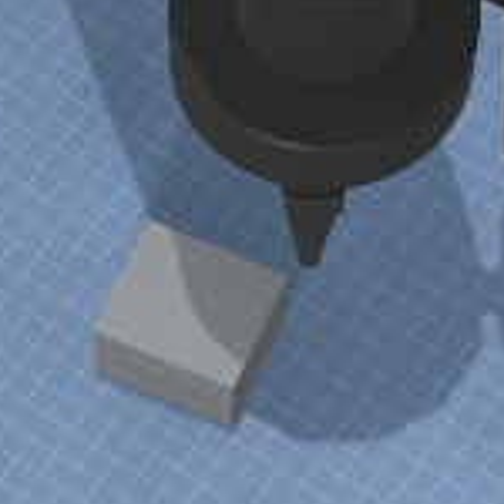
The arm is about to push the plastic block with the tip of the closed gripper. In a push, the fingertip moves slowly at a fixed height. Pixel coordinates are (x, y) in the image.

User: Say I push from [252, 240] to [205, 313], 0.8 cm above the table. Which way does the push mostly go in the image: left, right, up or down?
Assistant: down

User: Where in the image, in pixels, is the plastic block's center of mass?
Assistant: [190, 324]

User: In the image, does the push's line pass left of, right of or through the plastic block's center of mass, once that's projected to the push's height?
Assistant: Through it

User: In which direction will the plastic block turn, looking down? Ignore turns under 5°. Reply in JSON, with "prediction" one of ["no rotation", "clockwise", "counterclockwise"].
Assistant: {"prediction": "no rotation"}
